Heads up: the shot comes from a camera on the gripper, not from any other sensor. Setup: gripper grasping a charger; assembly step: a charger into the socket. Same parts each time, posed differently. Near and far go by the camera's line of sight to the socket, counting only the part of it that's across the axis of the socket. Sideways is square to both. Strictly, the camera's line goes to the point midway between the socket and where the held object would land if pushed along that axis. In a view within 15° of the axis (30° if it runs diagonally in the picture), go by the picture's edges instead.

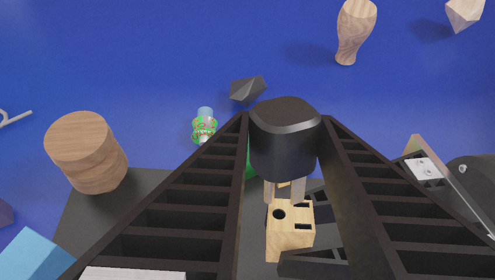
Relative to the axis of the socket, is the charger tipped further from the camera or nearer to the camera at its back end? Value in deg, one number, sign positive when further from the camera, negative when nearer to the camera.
6.4
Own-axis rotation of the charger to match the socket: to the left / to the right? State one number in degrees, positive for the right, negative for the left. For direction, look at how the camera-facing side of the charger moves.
-26.7
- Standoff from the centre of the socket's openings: 9.3 mm

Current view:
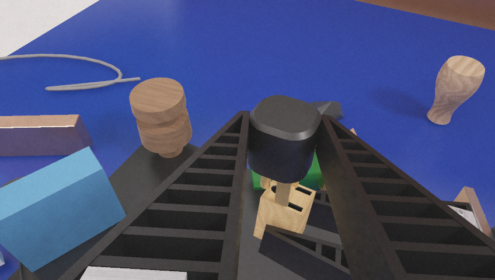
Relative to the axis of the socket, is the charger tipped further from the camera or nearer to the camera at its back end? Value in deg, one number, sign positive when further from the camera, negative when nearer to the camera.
-7.9
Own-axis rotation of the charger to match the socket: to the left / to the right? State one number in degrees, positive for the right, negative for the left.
-1.0
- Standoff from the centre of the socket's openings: 1.4 mm

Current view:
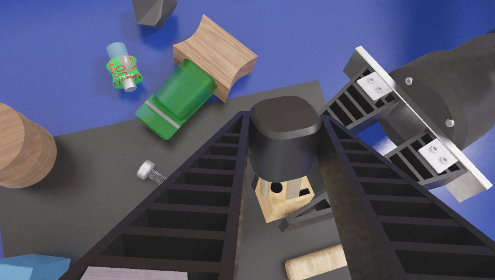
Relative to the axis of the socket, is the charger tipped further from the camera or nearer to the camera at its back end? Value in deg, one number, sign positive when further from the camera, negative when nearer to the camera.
16.7
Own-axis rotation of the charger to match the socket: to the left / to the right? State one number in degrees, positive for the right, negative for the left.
1.8
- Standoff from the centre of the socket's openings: 3.5 mm

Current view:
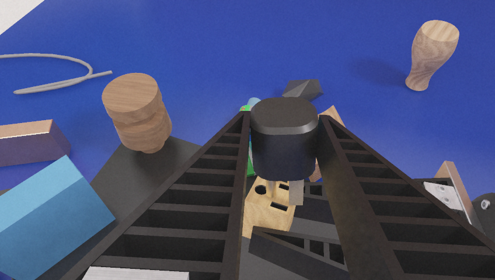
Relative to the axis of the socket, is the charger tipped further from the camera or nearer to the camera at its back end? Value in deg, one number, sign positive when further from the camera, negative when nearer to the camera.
0.4
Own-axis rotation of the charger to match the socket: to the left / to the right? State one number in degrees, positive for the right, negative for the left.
-18.9
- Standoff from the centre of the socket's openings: 1.8 mm

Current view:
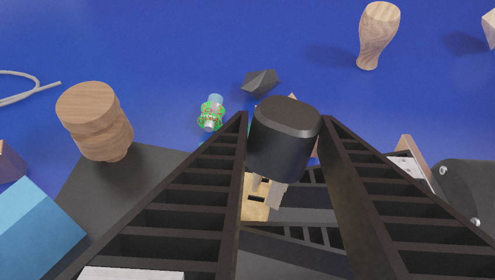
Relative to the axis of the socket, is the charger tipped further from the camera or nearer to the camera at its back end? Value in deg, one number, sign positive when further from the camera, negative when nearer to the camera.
3.4
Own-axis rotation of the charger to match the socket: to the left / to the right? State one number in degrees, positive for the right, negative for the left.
9.2
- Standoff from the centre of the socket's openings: 2.1 mm

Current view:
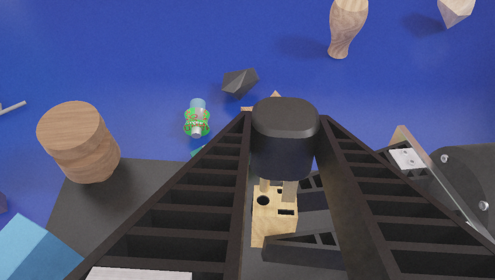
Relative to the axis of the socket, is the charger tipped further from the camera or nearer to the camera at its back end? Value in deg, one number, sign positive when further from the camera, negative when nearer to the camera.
0.0
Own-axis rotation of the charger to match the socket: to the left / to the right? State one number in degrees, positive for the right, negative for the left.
0.0
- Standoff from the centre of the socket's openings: 8.0 mm

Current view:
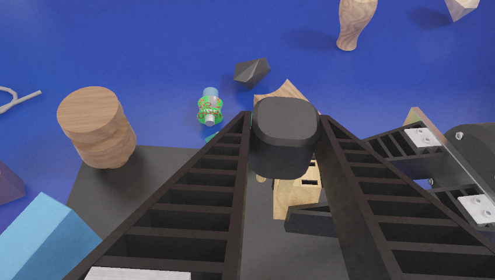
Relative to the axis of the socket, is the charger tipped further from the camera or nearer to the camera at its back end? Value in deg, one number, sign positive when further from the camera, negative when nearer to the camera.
-10.7
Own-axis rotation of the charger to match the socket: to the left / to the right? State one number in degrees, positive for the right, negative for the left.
-0.8
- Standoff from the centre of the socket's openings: 1.8 mm
